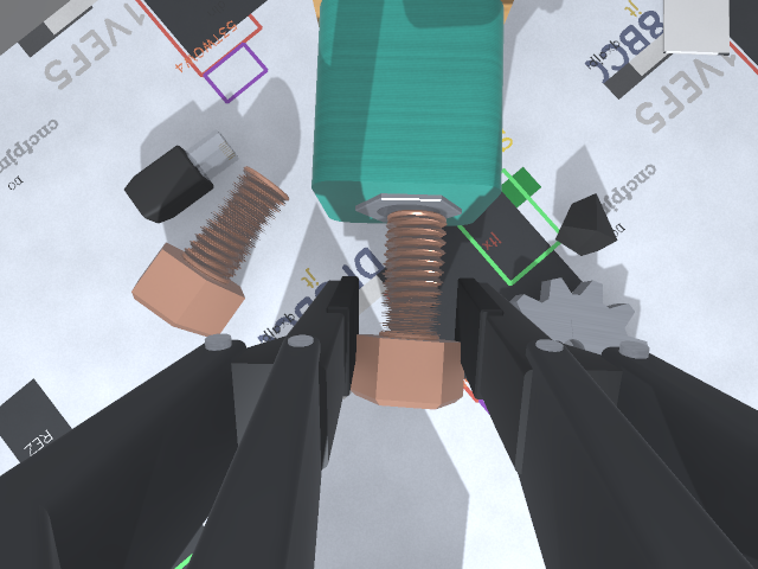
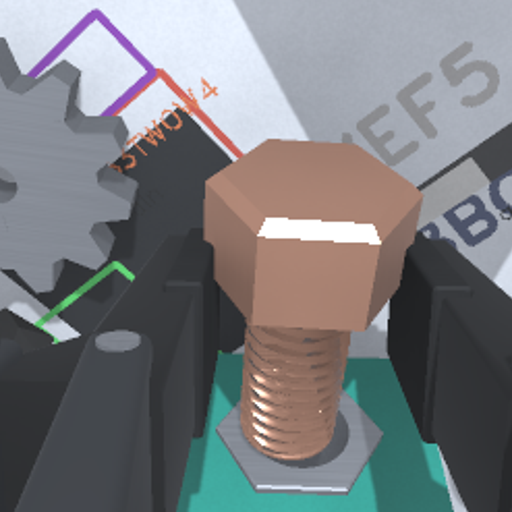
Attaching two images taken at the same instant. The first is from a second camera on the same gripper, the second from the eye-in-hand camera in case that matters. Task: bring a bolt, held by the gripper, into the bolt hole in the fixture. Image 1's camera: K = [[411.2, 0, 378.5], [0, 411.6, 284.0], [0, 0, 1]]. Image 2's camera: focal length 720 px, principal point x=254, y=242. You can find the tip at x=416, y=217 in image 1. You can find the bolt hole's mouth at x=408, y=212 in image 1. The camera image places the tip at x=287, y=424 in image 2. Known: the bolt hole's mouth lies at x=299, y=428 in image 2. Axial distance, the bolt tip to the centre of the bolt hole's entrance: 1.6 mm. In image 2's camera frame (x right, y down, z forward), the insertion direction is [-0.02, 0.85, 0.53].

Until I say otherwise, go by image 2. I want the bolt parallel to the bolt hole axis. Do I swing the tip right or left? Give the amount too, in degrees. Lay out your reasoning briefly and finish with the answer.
Tip at x=287, y=424
50 mm back along its center line: x=311, y=218
If it were straight, that would be at x=300, y=215
The difference has a component of 10.8 px right
At about 5.92 px/mm, that's 10.8 / 5.92 = 1.8 mm
Its tail end leans asin(1.8 / 50) = 2° that way, so its tip points left
Answer: Right, 2 degrees
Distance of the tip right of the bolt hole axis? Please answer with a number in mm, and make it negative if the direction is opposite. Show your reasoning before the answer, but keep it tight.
Tip at x=287, y=424, bolt hole at x=299, y=428
Gap along the axis ≈ 1.6 mm
Pushed straight in, it lands at x=286, y=430
Its miss has a component of 12.7 px left
Scale that way ≈ 4.81 px/mm
Offset = 12.7 / 4.81 = 2.6 mm
Answer: -2.6
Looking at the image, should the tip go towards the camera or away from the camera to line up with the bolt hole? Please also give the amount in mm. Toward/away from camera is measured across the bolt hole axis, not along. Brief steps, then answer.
Image 2: tip at x=287, y=424, bolt hole at x=299, y=428
Image 1: tip at x=416, y=217, bolt hole at x=408, y=212
Let g be the gap along the axis, d the offset away from image 2's camera, and s the offset to the right in image 2
s ≈ -2.6 mm
In image 2 it looks 0.6 mm out along the axis: 0.69 g + 0.72 d + 0.01 s = 0.6
In image 1 it looks 1.4 mm out along the axis: 0.97 g + 0.24 d - 0.03 s = 1.4
Solving: g = 1.5 mm, d = -0.6 mm
Answer: Away, 0.6 mm
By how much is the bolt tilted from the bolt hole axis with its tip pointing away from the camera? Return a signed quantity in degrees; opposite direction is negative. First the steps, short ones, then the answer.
Tip at x=287, y=424
50 mm back along its center line: x=311, y=218
If it were straight, that would be at x=300, y=215
The difference has a component of 2.6 px towards the camera
At about 2.95 px/mm, that's 2.6 / 2.95 = 0.9 mm
Its tail end leans asin(0.9 / 50) = 1° that way, so its tip points away from the camera
Answer: 1
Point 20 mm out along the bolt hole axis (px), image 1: x=406, y=273
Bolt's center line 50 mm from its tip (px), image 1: x=406, y=373
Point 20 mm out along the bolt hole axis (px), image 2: x=305, y=355
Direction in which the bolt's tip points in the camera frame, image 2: [-0.06, 0.83, 0.55]
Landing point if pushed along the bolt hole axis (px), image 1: x=416, y=212
